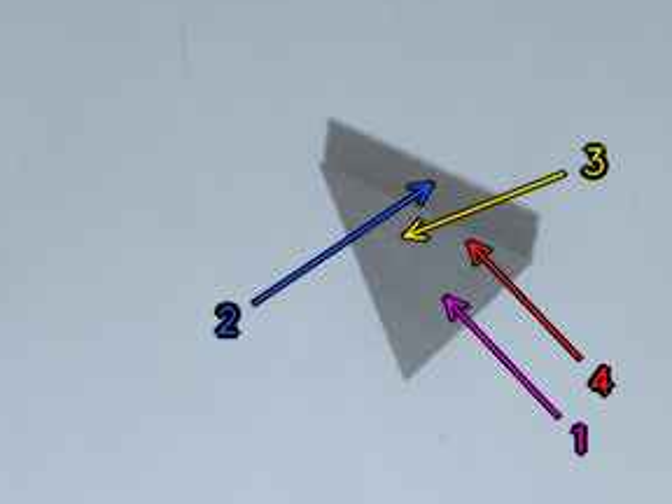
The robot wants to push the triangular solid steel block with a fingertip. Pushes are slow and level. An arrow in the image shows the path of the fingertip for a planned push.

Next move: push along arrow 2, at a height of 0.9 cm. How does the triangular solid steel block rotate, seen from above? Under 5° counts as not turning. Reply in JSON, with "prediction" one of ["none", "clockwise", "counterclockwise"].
{"prediction": "clockwise"}
